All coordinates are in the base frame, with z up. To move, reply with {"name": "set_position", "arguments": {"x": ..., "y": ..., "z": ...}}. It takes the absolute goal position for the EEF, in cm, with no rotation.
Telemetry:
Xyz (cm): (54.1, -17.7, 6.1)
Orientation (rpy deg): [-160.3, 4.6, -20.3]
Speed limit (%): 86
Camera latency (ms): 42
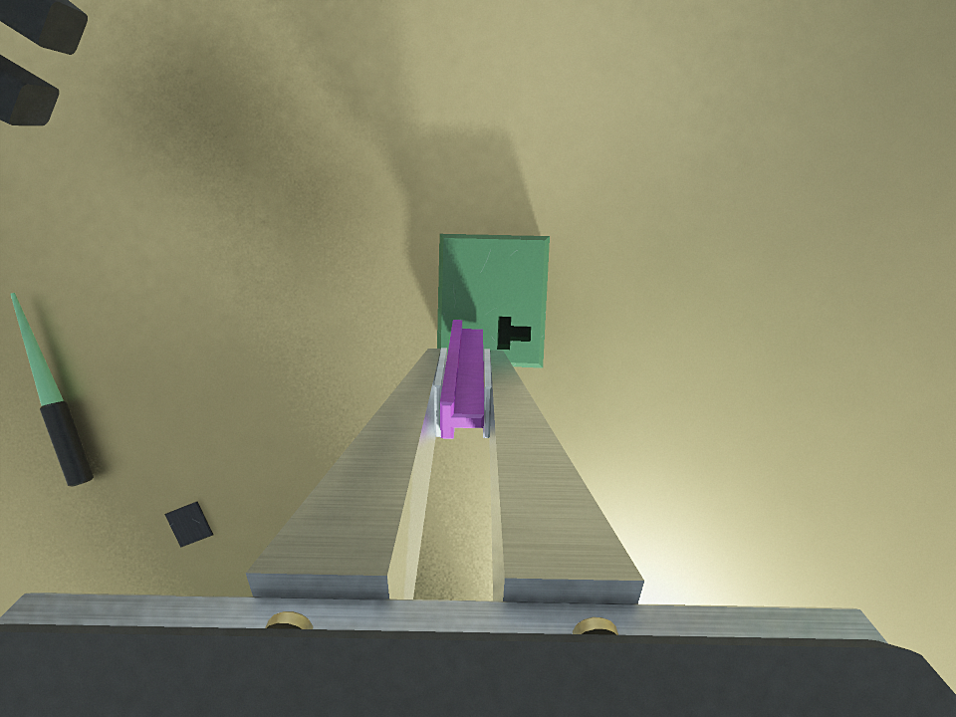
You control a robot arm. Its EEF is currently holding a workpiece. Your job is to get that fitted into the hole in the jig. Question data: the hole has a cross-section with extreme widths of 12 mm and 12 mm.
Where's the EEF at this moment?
(54.1, -17.7, 6.1)
